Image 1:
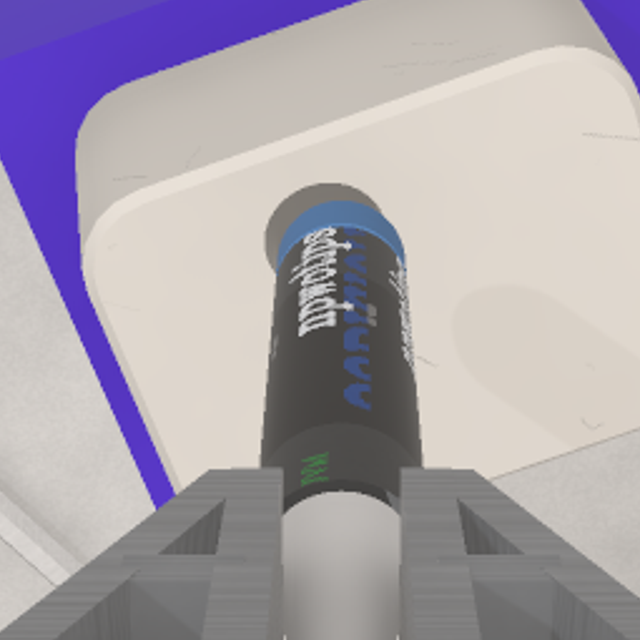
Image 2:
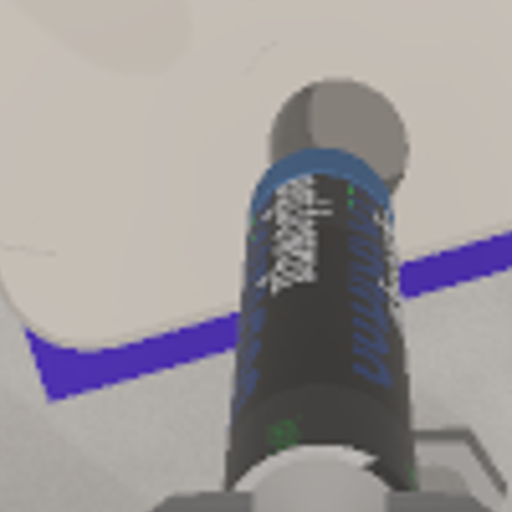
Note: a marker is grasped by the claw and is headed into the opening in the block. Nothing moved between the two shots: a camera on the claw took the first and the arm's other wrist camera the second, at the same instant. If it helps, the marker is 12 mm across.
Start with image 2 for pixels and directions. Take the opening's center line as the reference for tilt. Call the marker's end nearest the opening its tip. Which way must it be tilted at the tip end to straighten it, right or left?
right

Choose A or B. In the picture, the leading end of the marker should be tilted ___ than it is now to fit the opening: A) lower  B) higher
A

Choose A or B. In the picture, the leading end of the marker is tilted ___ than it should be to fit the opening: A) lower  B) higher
B

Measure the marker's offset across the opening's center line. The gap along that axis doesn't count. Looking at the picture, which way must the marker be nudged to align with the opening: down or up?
Up
